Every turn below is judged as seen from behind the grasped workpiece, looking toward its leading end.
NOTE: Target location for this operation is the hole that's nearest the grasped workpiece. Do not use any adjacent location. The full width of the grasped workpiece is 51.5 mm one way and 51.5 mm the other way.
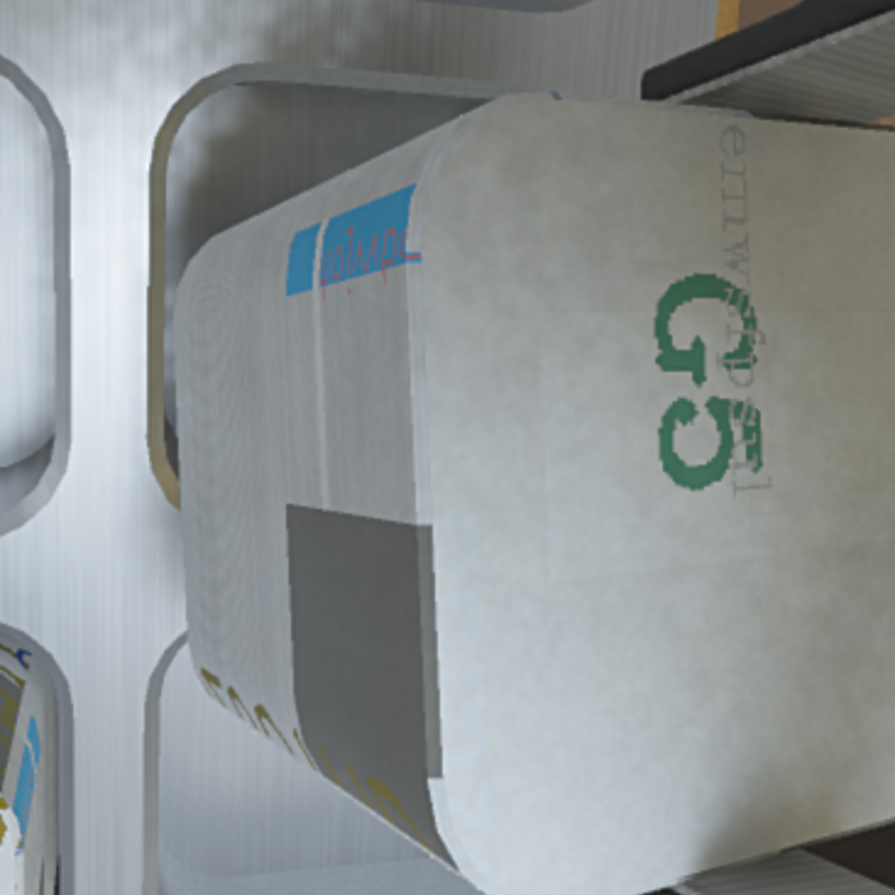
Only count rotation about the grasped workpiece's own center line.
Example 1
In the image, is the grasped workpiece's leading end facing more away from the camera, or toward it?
away
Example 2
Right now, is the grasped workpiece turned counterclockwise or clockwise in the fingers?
counterclockwise
